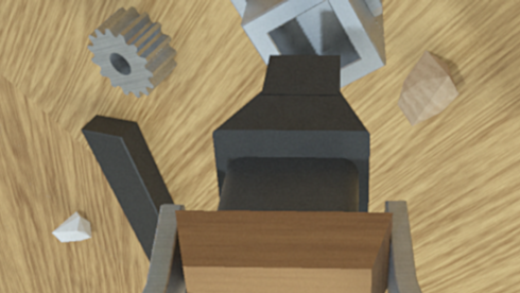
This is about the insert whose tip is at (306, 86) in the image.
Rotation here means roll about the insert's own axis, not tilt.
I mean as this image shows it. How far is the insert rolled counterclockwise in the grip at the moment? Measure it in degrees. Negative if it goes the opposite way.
0
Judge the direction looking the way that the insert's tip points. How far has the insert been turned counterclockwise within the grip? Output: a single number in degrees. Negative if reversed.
0
